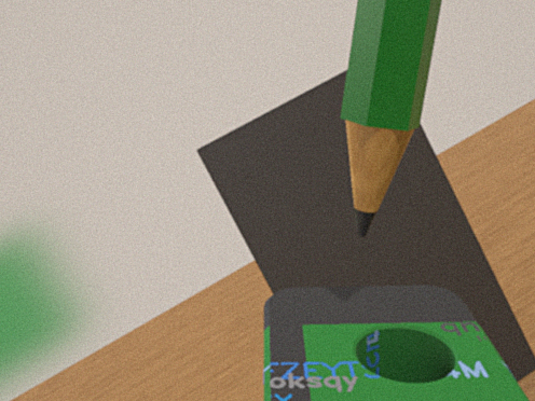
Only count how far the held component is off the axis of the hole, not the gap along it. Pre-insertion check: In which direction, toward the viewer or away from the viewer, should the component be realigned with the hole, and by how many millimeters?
Toward the viewer, 5 mm
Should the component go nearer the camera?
Yes
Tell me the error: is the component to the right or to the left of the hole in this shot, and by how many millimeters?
To the left, 5 millimeters
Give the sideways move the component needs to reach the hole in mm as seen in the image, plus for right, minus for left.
+5 mm
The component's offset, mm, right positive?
-5 mm
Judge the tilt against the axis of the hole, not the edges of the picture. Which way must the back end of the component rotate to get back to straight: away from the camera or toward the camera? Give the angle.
Toward the camera, 3.2°
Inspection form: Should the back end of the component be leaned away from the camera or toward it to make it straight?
The back end should be leaned 3.2° toward the camera.
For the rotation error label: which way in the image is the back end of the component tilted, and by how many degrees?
Right, 7.6°
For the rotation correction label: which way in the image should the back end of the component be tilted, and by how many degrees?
Left, 7.6°
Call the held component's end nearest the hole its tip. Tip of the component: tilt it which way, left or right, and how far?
7.6° to the right
